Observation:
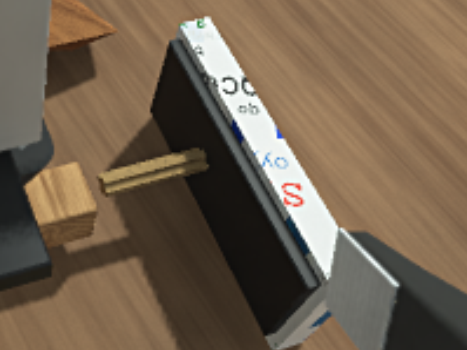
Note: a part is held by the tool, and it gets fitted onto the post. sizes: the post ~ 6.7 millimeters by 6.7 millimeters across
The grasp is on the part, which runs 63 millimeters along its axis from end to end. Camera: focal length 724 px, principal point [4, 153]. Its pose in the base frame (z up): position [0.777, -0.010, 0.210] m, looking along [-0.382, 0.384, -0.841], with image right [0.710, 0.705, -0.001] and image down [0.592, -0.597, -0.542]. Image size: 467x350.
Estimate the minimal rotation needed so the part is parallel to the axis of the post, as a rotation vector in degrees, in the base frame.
[0, 0, 0]
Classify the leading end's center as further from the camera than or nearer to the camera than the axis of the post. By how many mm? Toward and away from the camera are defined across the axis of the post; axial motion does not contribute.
Can't tell exactly from this view: probably between 3 mm nearer and 8 mm further. A closer look or another angle would help.
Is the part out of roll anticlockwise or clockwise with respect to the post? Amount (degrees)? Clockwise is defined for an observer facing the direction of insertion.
0°
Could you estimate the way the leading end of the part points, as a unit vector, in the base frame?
[0.48, 0.88, 0.00]
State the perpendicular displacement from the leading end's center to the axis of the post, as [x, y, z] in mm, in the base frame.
[0.4, -0.2, 6.6]
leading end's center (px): [84, 199]
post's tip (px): [102, 185]
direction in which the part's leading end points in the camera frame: [0.96, -0.24, 0.16]
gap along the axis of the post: 4 mm
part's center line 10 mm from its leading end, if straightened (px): [53, 207]
